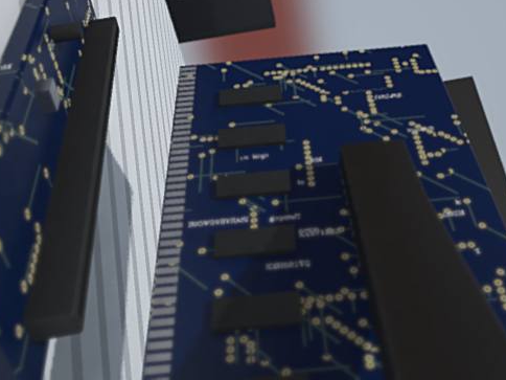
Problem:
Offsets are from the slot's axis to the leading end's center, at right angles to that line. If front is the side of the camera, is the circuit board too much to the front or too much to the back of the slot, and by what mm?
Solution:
Too much to the front, 10 mm.

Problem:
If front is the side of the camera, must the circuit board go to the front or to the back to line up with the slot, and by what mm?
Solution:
To the back, 10 mm.

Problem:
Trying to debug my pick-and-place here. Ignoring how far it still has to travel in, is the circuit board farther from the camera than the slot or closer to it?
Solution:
Closer

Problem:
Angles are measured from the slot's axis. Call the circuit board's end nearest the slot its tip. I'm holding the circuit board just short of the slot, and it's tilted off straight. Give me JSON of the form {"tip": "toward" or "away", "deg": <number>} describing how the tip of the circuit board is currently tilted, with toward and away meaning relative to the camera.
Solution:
{"tip": "away", "deg": 3.4}

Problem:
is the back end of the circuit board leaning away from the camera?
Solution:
no

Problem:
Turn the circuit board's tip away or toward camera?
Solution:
toward

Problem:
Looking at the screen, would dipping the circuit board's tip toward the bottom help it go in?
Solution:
Yes

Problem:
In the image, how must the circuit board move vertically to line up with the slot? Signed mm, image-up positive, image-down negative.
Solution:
+17 mm
